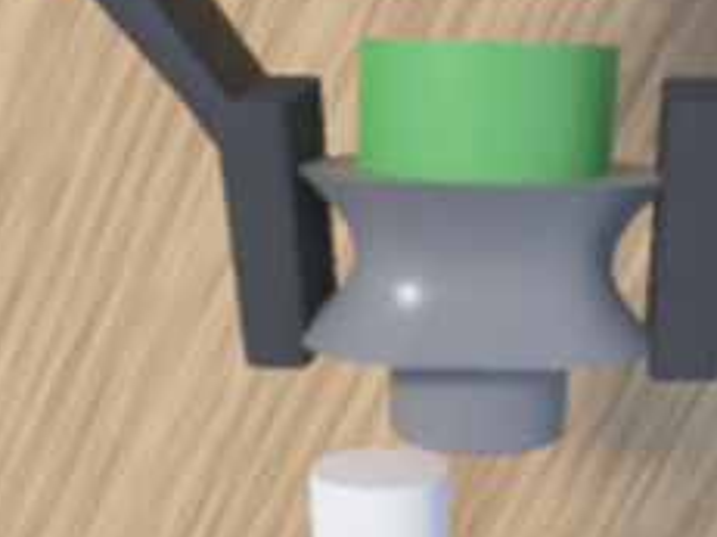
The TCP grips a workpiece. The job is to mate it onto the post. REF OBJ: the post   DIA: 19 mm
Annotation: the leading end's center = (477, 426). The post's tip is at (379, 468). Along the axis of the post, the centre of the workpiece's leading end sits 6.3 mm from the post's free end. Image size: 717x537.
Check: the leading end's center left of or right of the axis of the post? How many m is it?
0.0134 m right
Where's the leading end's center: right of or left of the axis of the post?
Right
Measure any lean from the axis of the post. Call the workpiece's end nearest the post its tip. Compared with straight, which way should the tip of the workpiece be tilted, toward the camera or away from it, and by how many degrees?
Toward the camera, 3°
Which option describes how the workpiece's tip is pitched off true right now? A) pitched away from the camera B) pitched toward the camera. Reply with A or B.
A
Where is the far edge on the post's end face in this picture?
(382, 448)
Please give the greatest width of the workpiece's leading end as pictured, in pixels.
177
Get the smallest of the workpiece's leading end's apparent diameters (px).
57
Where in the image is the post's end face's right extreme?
(447, 467)
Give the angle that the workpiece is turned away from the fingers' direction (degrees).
8
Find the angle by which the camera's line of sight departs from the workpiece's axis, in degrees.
71
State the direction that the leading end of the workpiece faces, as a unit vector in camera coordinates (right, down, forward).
[-0.03, 0.92, 0.38]
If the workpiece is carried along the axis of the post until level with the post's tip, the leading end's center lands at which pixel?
(476, 470)
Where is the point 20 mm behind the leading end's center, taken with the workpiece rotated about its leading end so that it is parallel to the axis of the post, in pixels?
(478, 277)
